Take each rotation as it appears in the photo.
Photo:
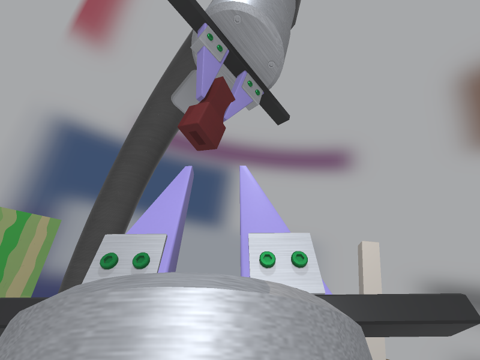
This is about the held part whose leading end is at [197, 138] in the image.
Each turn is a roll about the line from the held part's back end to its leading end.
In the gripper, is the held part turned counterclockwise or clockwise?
clockwise
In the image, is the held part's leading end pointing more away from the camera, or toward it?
toward
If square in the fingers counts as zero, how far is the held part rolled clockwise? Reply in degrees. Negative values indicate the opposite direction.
+18
